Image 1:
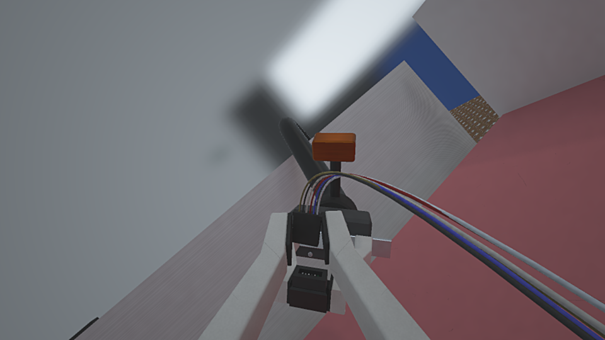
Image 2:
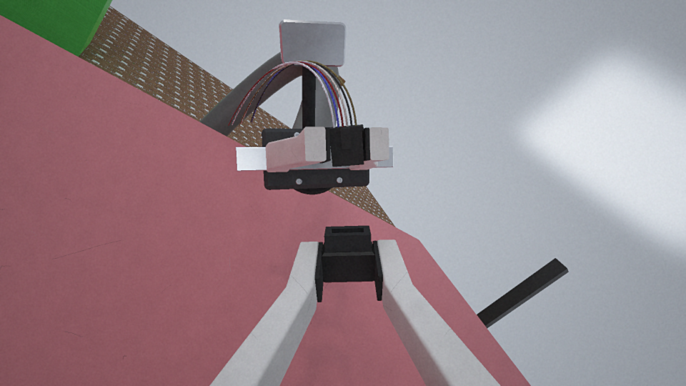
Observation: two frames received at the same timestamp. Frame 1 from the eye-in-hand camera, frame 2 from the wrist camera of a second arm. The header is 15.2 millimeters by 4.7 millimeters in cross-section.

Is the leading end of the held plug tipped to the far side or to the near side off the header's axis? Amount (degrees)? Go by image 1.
5° to the near side

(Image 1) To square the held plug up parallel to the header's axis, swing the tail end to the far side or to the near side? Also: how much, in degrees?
5° to the near side

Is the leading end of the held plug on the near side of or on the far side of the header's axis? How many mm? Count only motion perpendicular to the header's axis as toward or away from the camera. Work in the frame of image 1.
12 mm to the near side

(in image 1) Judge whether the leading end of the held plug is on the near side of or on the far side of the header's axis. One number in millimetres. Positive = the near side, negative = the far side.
12

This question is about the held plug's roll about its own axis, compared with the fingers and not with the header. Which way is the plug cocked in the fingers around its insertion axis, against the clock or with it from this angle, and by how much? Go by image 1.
With the clock, 13°

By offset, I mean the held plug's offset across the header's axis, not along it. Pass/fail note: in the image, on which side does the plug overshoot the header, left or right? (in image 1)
Left

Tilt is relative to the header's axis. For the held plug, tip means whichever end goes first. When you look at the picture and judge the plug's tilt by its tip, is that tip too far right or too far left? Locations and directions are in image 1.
The tip is too far left.

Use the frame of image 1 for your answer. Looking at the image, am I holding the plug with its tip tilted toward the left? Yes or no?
Yes
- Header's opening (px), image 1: [310, 272]
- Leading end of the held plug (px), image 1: [305, 243]
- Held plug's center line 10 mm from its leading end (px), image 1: [306, 226]
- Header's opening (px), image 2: [347, 230]
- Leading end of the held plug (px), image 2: [348, 164]
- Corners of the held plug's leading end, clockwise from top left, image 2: [332, 164], [363, 162], [364, 164], [332, 167]
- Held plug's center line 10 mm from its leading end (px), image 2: [346, 144]
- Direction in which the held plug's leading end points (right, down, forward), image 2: [0.09, 0.92, 0.37]
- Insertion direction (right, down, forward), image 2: [0.03, 0.96, 0.28]
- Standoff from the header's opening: 29 mm
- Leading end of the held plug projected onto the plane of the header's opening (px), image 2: [349, 220]
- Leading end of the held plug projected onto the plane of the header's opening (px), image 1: [304, 285]
